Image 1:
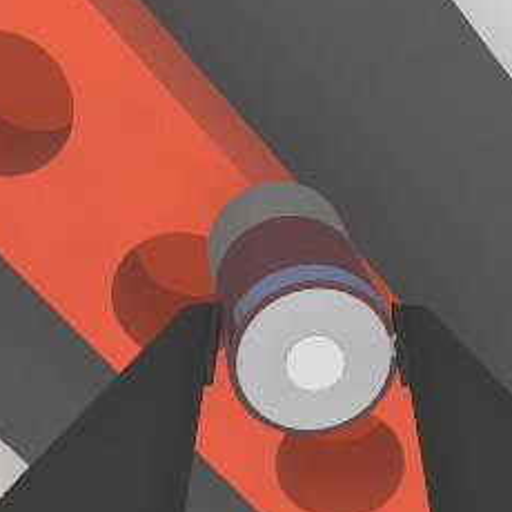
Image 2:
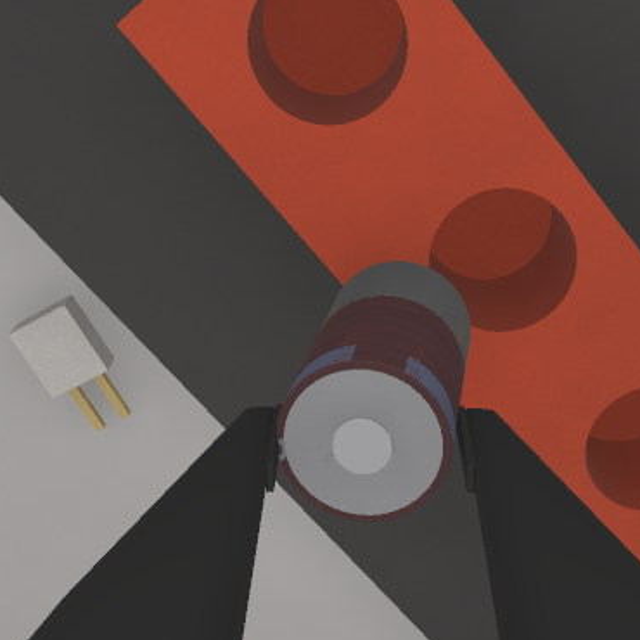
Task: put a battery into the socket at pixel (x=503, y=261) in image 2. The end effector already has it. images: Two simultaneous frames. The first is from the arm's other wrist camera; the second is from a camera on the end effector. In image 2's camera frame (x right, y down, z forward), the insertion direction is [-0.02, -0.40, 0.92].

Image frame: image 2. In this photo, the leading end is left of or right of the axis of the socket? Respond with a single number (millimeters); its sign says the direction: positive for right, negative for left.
-20.9

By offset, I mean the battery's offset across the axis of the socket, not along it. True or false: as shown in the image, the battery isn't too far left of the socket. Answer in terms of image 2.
False

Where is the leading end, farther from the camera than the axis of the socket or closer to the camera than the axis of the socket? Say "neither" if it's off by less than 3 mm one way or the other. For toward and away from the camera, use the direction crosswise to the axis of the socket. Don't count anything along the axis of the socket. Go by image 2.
farther

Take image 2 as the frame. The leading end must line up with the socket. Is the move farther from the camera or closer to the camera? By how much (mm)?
closer, 7.3 mm

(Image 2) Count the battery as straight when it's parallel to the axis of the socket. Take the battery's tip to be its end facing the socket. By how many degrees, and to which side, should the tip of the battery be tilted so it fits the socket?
7.6° to the left

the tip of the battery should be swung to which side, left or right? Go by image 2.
left
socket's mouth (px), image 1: (181, 297)
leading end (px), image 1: (276, 246)
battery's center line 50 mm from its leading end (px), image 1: (314, 361)
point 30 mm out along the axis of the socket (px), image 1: (164, 366)
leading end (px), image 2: (400, 328)
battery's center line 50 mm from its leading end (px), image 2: (362, 444)
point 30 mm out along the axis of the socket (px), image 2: (522, 315)
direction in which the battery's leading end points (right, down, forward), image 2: [0.11, -0.40, 0.91]
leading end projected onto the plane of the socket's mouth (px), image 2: (399, 322)
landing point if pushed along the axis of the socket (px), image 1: (276, 240)
